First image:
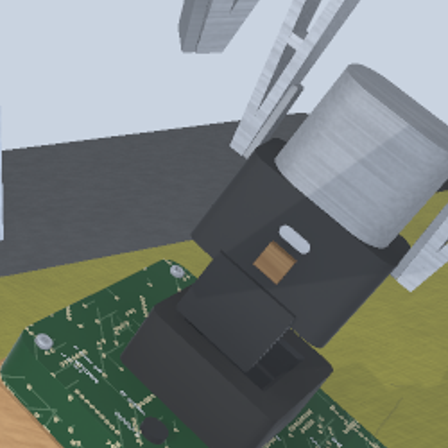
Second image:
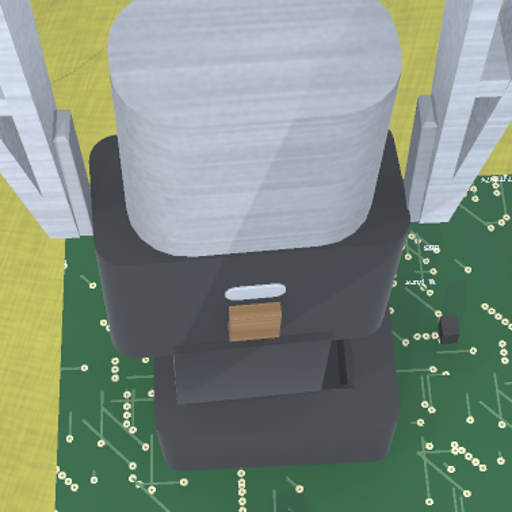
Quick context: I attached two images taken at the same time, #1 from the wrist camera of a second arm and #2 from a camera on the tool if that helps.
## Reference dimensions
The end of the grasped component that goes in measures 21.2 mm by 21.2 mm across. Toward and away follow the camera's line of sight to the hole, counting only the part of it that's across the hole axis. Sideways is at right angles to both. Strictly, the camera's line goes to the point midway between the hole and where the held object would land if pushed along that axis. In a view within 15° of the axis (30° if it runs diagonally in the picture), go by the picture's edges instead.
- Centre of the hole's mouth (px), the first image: (245, 339)
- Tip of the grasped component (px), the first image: (226, 325)
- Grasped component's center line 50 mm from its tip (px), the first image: (358, 167)
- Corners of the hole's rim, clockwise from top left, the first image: (189, 320), (230, 295), (300, 356), (262, 387)
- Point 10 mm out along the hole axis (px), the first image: (268, 309)
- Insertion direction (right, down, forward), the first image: [-0.43, 0.78, 0.45]
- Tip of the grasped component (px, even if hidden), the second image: (241, 336)
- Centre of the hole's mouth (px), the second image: (272, 319)
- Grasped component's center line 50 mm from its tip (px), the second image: (251, 144)
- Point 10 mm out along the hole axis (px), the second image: (272, 291)
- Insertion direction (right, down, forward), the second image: [-0.01, 0.45, 0.89]
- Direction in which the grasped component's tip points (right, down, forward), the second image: [-0.06, 0.48, 0.88]
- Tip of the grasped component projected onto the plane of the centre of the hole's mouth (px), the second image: (241, 338)
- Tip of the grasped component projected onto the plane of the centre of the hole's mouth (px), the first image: (224, 328)

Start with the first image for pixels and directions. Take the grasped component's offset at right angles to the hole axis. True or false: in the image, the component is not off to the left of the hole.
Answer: False

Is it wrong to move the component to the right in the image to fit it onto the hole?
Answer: No

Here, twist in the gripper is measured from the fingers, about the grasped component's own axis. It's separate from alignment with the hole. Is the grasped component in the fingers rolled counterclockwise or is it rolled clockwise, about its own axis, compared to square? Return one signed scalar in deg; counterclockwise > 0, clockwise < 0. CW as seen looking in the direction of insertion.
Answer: 4

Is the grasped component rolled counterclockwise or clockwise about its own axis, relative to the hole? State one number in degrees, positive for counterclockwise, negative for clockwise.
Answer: 4

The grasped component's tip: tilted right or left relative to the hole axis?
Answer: Left

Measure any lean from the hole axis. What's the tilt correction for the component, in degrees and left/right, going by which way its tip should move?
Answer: 3° right
